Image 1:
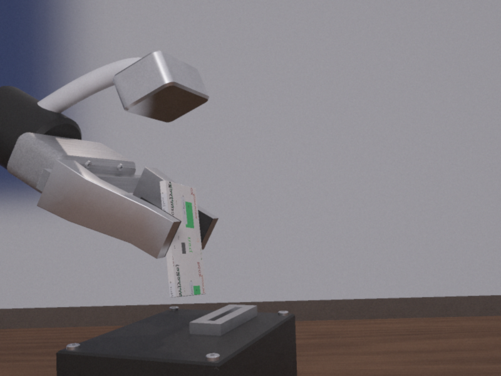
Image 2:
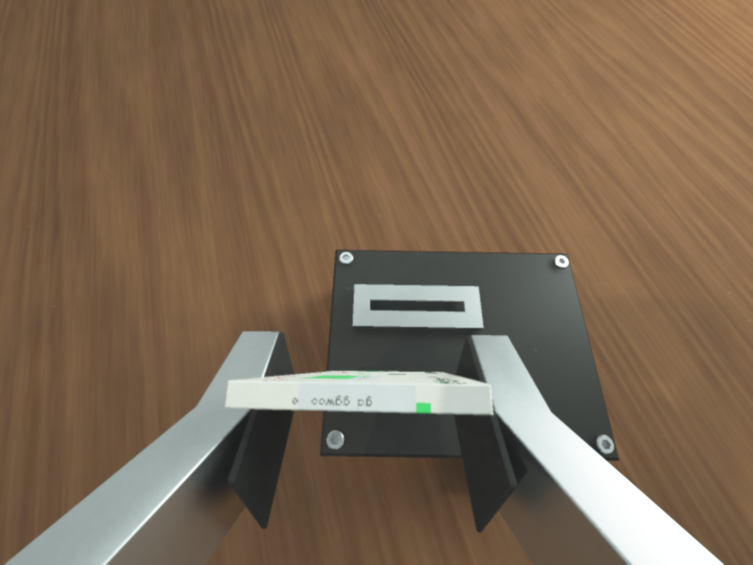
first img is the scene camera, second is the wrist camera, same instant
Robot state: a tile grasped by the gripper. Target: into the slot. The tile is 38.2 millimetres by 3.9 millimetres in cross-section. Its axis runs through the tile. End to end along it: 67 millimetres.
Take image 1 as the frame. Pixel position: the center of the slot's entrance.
(225, 313)
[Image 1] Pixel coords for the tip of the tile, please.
(189, 295)
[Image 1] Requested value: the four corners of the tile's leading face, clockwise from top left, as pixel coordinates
(169, 297), (175, 297), (206, 293), (200, 294)
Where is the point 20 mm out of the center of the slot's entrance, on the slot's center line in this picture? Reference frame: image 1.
(224, 277)
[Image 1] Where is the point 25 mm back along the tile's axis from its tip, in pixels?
(185, 253)
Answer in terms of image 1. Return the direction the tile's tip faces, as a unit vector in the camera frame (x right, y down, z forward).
[0.12, 0.98, -0.19]
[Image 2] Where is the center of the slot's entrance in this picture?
(417, 305)
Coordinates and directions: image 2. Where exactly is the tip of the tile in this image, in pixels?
(387, 377)
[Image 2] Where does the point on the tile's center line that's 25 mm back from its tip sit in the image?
(380, 381)
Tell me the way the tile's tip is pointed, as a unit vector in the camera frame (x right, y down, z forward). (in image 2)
[0.11, 0.25, 0.96]
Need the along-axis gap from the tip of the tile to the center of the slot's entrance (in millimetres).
6.9
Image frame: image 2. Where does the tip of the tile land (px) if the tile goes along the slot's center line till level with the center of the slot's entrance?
(386, 379)
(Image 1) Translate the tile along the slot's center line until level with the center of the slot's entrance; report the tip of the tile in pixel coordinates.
(189, 307)
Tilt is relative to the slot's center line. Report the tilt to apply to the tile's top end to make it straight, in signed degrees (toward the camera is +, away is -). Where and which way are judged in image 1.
+9°
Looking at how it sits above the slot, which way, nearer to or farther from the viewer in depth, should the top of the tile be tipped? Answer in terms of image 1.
Toward the viewer
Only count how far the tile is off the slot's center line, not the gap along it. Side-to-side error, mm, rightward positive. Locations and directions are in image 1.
-20.5 mm
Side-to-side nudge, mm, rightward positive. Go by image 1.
20.5 mm
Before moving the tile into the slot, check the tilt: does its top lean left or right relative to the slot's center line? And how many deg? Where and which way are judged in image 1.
4° left
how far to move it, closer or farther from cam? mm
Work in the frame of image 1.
closer, 23.9 mm
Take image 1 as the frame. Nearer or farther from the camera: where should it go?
nearer
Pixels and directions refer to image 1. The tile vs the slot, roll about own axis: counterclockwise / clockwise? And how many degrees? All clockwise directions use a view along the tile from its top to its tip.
0°
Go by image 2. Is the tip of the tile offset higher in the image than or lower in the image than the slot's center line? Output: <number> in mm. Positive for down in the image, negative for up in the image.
28.8
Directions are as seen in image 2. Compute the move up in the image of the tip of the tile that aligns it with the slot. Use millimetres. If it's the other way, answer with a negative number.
28.8
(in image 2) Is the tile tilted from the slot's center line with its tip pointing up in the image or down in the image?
up
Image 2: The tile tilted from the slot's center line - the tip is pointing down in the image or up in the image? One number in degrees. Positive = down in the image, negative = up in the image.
-8
